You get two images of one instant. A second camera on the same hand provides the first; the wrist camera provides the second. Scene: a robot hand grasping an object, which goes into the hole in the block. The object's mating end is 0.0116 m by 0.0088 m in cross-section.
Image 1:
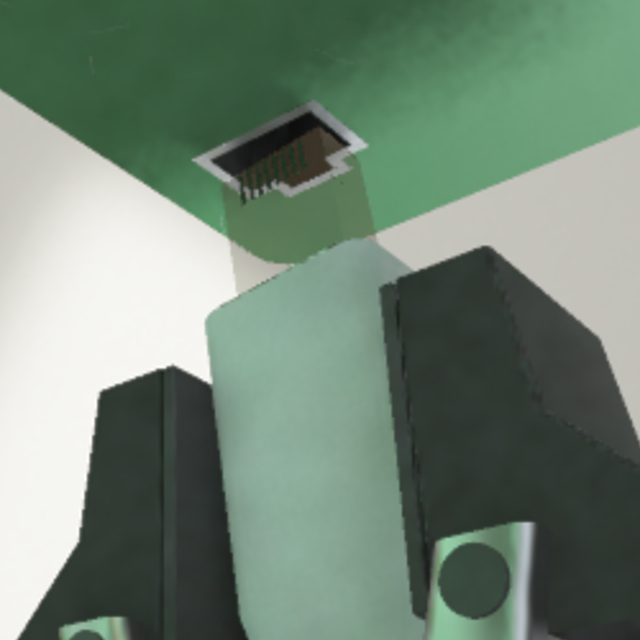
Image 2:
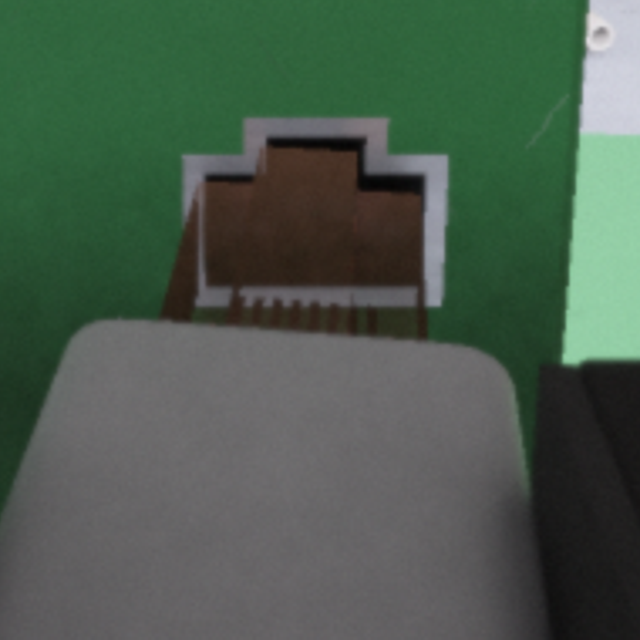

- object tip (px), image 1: [288, 170]
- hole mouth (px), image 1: [279, 152]
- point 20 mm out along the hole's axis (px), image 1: [290, 336]
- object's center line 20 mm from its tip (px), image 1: [322, 347]
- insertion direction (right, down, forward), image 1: [0.00, -0.87, 0.50]
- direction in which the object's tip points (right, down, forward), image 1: [-0.08, -0.82, 0.57]
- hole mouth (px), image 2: [314, 231]
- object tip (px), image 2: [307, 241]
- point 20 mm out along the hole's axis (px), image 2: [347, 521]
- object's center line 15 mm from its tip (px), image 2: [284, 449]
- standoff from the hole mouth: 1.9 mm
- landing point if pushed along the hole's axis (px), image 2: [305, 221]
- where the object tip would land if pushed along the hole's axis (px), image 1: [287, 153]
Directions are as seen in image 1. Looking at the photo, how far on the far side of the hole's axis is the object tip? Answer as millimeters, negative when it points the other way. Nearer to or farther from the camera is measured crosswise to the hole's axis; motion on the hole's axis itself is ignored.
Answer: 0.3
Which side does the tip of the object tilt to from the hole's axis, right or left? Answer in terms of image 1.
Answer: left
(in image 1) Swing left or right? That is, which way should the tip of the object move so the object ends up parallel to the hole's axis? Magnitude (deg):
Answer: 5° right
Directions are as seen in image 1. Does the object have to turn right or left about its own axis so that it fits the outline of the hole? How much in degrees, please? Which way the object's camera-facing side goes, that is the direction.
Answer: 0°
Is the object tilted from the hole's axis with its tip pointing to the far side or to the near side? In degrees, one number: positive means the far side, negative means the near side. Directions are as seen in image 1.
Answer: 4
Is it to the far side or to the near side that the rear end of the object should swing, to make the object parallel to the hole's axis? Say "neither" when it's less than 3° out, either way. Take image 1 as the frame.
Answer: far side
